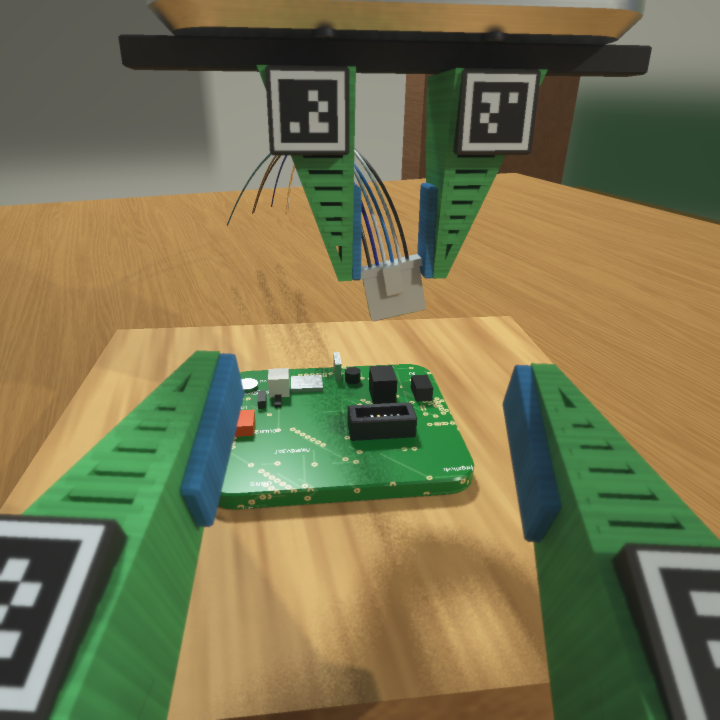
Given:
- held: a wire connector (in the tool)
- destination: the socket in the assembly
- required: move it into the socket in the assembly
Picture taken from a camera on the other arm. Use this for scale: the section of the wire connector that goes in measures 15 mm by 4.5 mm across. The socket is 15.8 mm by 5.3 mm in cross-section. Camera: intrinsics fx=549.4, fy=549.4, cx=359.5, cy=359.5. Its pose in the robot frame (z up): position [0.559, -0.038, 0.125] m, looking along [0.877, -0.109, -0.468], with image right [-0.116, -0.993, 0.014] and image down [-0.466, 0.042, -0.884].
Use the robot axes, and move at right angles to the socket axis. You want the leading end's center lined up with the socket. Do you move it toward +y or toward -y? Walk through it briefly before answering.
Move to the right ≈ -3.3 mm, along [-0.18, -0.98, 0.00]
Move away from the viewer ≈ 0.0 mm, along [0.98, -0.18, 0.00]
y: -3.3 × -0.98 + 0.0 × -0.18 = 3.2 mm
So: +y

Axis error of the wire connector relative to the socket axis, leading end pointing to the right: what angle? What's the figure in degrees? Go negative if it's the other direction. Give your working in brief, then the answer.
Leading end at (397, 313)
10 mm back along its center line: (391, 278)
If it were straight, that would be at (399, 278)
The difference has a component of 8.0 px to the left
At about 3.79 px/mm, that's 8.0 / 3.79 = 2.1 mm
Its rear end leans asin(2.1 / 10) = 12° that way, so its leading end points to the right
So: 12

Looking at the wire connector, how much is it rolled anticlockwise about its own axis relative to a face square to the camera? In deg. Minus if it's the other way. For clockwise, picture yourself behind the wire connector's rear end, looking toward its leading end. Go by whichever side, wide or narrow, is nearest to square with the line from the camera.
6

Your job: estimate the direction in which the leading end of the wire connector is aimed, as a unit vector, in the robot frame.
[-0.08, -0.20, -0.98]

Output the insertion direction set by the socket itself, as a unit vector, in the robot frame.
[0.00, 0.00, -1.00]

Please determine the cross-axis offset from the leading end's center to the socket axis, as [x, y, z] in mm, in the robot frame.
[0.6, 3.2, 0.0]

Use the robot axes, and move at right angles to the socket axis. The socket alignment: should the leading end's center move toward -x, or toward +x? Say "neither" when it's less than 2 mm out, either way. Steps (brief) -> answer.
Move to the right ≈ -3.3 mm, along [-0.18, -0.98, 0.00]
Move away from the viewer ≈ 0.0 mm, along [0.98, -0.18, 0.00]
x: -3.3 × -0.18 + 0.0 × 0.98 = 0.6 mm
So: neither
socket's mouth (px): (381, 411)
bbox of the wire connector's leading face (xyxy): [369, 304, 426, 322]
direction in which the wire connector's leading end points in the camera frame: [0.19, 0.89, 0.41]
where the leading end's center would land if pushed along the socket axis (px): (392, 411)
